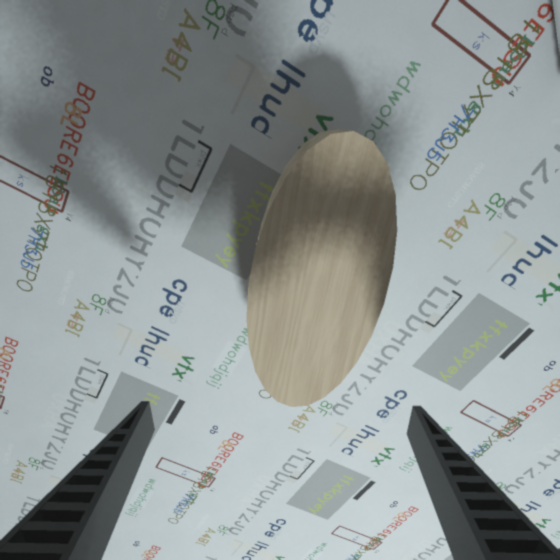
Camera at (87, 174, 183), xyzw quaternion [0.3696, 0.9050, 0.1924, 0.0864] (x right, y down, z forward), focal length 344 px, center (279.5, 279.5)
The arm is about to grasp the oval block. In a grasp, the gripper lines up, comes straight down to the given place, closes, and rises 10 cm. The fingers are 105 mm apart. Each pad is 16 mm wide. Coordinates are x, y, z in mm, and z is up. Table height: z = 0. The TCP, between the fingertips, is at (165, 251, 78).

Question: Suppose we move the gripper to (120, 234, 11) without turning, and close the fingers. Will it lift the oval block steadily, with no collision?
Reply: Yes

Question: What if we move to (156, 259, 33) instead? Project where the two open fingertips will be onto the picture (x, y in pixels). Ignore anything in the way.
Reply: (204, 350) and (403, 353)

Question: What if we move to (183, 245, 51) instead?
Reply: (139, 387) and (353, 390)

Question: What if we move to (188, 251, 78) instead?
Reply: (120, 443) and (364, 447)

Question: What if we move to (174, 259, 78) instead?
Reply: (154, 437) and (402, 441)

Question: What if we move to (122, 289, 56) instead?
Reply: (290, 375) and (518, 378)

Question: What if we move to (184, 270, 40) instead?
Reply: (183, 398) and (378, 401)

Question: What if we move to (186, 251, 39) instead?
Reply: (153, 380) and (351, 383)

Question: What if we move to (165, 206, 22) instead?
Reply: (120, 285) and (321, 287)
